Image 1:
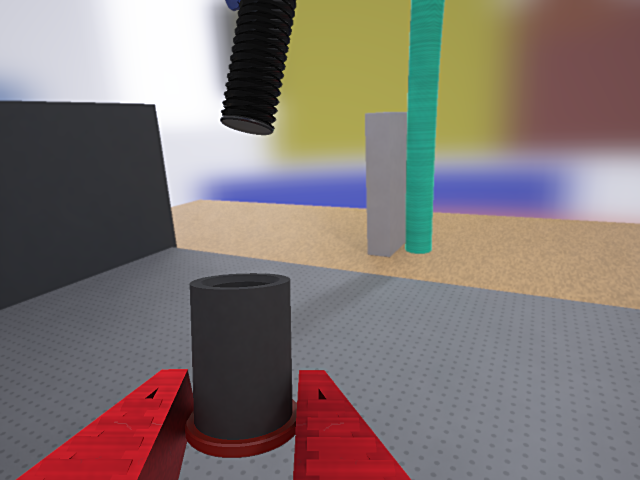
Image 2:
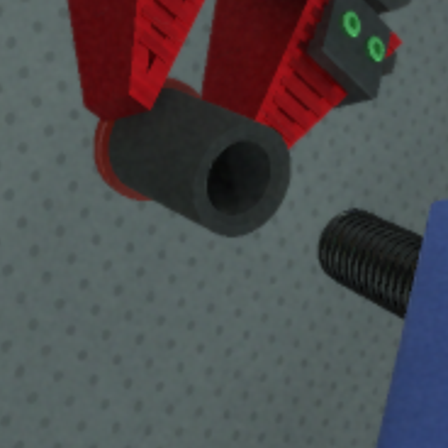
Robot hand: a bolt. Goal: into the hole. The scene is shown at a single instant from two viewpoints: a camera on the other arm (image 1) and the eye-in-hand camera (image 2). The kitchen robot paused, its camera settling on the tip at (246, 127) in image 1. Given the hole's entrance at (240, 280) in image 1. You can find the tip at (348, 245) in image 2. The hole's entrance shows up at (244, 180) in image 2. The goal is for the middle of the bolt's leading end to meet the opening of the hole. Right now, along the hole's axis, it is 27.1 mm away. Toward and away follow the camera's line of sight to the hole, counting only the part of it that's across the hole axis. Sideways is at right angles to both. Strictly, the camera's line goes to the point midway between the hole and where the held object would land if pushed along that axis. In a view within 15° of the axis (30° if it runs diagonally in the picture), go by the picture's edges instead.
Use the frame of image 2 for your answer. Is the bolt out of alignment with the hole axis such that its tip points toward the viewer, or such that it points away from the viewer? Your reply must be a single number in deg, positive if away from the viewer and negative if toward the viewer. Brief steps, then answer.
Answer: Tip at (348, 245)
10 mm back along its center line: (389, 265)
If it were straight, that would be at (400, 269)
The difference has a component of 10.4 px toward the viewer
At about 5.38 px/mm, that's 10.4 / 5.38 = 1.9 mm
Its back end leans asin(1.9 / 10) = 11° that way, so its tip points away from the viewer
So: 11
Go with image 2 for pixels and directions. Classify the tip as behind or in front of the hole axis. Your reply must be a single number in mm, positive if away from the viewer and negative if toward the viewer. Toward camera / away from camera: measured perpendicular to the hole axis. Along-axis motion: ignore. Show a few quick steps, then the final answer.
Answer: Image 2: tip at (348, 245), hole at (244, 180)
Image 1: tip at (246, 127), hole at (240, 280)
Let g be the gap along the axis, d the offset away from image 2's camera, and s the offset downward in image 2
s ≈ 1.9 mm
In image 2 it looks 15.9 mm out along the axis: 0.64 g + 0.77 d - 0.01 s = 15.9
In image 1 it looks 27.0 mm out along the axis: 0.99 g + 0.16 s = 27.0
Solving: g = 27.0 mm, d = -1.7 mm
So: -1.7
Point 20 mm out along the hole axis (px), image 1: (238, 166)
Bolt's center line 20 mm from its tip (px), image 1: (266, 17)
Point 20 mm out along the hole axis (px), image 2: (329, 219)
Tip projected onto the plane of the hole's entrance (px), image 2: (230, 188)
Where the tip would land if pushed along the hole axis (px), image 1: (250, 278)
